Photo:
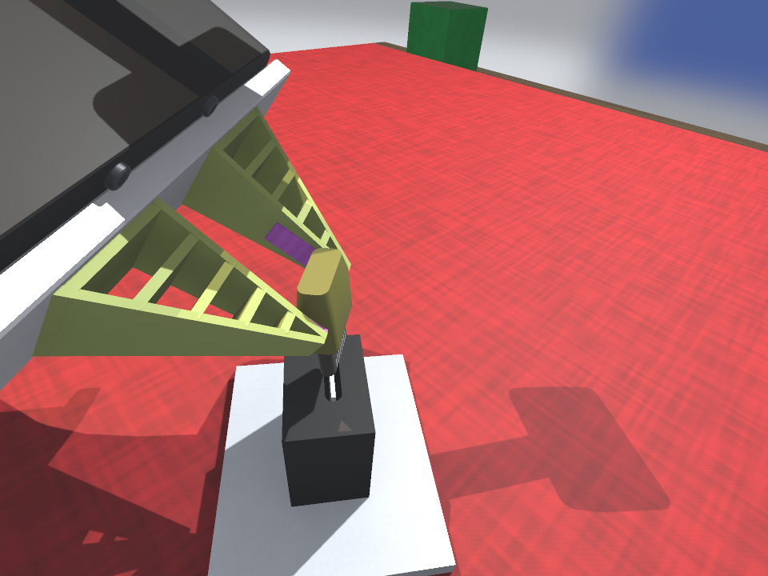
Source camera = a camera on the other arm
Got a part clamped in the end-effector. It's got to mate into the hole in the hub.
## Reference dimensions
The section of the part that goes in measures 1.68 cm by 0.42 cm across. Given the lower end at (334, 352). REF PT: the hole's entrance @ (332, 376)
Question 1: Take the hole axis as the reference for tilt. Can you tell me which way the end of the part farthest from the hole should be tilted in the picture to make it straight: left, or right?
Right
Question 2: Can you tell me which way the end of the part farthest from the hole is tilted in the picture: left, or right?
Left
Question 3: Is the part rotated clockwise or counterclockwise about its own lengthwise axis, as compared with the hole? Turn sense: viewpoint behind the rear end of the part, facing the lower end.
clockwise
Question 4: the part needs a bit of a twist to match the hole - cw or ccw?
ccw
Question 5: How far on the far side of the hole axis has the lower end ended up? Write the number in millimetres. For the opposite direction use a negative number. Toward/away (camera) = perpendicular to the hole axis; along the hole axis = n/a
1
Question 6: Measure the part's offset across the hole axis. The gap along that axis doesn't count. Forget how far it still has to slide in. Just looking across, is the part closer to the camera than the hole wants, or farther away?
farther away
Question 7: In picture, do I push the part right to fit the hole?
No
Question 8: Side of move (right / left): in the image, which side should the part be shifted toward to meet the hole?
Left
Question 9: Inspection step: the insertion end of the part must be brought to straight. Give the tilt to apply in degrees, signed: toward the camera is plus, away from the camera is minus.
4°
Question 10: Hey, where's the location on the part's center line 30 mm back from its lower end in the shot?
(320, 272)
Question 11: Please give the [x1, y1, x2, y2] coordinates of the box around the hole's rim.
[322, 355, 341, 401]
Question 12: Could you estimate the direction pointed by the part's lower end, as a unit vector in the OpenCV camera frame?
[0.03, 0.73, 0.69]
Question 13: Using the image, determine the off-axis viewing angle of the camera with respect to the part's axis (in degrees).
39 degrees
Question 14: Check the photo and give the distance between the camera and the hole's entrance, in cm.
13.1 cm
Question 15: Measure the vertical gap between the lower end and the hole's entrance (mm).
10 mm
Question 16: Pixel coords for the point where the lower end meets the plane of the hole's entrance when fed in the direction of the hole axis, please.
(334, 374)
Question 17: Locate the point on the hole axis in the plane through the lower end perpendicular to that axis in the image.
(331, 354)
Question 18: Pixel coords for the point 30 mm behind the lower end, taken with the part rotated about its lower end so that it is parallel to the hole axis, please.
(333, 266)
